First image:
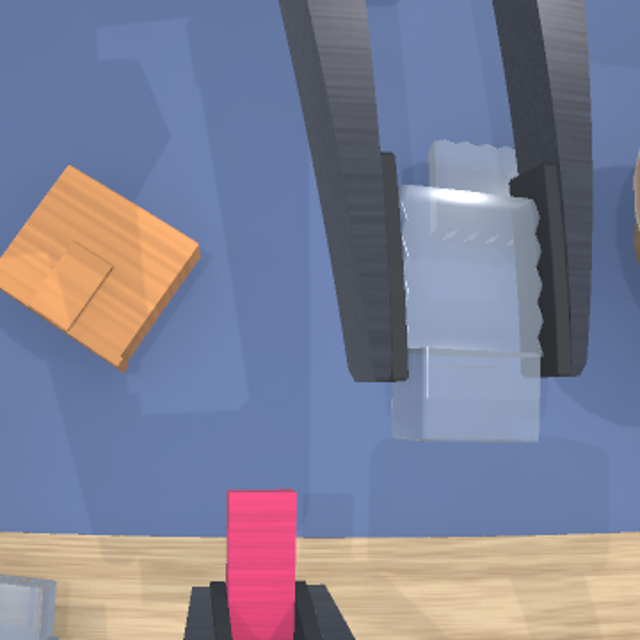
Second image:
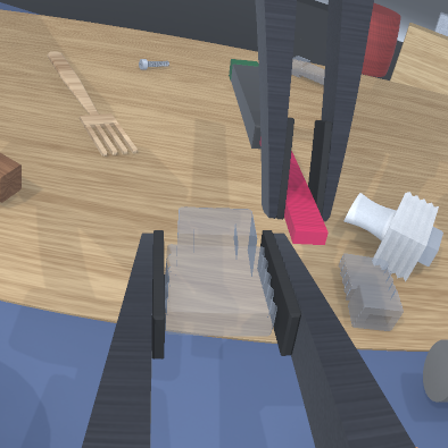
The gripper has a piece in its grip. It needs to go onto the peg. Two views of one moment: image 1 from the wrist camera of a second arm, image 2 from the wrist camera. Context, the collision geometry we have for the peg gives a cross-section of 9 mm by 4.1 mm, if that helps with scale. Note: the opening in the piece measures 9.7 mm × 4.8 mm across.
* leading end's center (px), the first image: [464, 440]
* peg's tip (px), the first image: [261, 490]
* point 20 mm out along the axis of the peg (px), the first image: [261, 341]
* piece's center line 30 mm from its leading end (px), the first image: [463, 216]
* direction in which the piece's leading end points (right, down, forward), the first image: [-0.02, 1.00, 0.03]
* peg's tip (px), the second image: [310, 238]
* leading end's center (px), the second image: [214, 229]
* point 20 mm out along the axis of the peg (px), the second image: [328, 286]
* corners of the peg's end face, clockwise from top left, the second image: [295, 230], [328, 232], [324, 245], [292, 243]
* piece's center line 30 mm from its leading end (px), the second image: [219, 315]
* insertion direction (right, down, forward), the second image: [0.03, -0.40, 0.92]
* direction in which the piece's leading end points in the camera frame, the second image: [0.05, -0.39, 0.92]
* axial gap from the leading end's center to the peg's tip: 6.9 mm
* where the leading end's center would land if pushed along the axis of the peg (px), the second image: [212, 213]
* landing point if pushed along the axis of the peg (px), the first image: [463, 492]
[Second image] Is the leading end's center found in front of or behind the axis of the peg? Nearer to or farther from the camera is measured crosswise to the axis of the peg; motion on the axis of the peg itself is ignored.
in front
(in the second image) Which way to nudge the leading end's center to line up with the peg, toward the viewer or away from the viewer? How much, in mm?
away, 14.9 mm
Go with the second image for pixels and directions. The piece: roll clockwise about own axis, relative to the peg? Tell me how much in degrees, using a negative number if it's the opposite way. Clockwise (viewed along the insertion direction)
-3
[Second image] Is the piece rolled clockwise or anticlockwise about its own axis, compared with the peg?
anticlockwise
